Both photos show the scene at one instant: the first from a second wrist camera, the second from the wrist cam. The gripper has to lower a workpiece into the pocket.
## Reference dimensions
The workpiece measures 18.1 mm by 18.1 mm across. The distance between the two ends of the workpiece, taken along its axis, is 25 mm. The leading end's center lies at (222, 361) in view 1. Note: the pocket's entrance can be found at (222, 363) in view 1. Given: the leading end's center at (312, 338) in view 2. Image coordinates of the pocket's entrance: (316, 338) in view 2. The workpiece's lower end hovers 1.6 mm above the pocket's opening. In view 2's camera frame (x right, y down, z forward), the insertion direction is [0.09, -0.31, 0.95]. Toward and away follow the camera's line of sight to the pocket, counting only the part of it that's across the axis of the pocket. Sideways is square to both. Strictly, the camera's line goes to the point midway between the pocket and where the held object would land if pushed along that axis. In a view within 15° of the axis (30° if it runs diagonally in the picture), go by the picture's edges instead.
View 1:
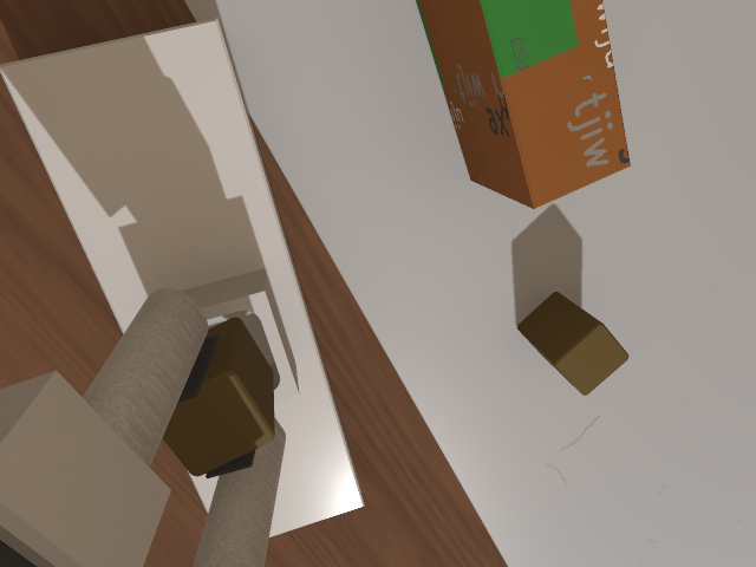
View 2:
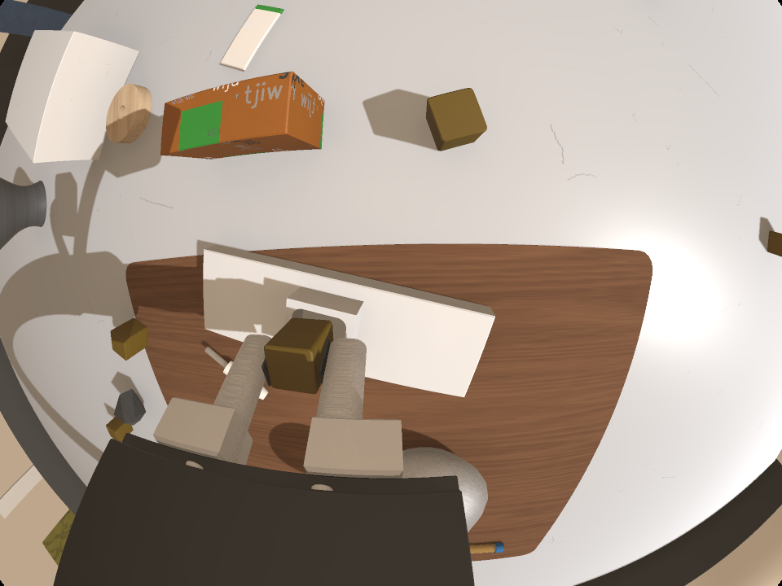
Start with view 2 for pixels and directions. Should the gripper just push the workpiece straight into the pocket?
No. Roll the workpiece 11° clockwise, as seen from its back end. Then slide it straight in.
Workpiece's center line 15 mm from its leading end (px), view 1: (217, 397)
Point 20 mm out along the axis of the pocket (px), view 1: (214, 412)
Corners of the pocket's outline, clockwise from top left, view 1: (153, 334), (255, 306), (284, 389), (190, 417)
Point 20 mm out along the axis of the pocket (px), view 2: (299, 363)
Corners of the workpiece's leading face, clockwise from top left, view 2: (291, 318), (331, 321), (333, 358), (296, 354)
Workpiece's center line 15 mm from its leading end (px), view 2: (300, 356)
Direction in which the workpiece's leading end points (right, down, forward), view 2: [0.09, -0.31, 0.95]
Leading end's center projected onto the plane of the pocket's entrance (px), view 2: (314, 336)
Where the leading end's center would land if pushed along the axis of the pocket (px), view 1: (223, 358)
